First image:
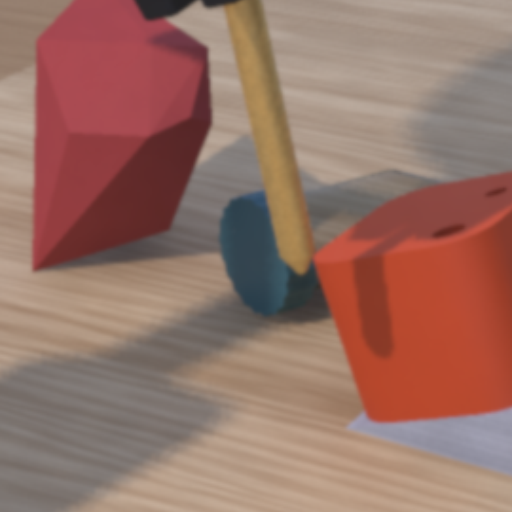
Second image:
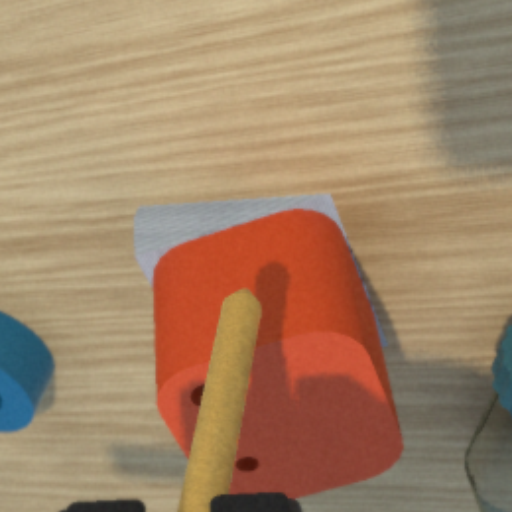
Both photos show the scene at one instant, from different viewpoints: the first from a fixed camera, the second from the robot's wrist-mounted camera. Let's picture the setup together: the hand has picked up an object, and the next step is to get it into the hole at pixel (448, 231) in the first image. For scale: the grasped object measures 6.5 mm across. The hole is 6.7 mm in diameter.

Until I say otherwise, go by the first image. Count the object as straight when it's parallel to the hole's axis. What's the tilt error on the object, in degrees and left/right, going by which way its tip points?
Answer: 6° left
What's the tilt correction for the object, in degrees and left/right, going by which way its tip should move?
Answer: 6° right
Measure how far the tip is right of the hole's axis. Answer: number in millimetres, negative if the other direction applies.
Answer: -28.0
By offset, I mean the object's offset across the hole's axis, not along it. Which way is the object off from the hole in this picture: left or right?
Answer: left
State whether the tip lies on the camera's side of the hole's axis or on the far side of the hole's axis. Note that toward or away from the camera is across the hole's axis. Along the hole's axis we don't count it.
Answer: Camera's side
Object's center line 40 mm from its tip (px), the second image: (207, 481)
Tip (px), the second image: (245, 291)
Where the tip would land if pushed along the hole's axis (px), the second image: (242, 273)
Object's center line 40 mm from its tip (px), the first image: (255, 60)
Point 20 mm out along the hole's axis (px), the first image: (417, 131)
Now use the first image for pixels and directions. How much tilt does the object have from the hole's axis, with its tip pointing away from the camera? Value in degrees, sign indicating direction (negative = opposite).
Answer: 10
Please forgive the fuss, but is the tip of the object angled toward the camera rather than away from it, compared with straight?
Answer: No
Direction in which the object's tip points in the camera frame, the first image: [0.15, 0.88, 0.45]
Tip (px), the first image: (302, 271)
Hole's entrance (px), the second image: (208, 396)
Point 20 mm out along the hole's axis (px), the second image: (214, 482)
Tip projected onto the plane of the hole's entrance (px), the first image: (309, 294)
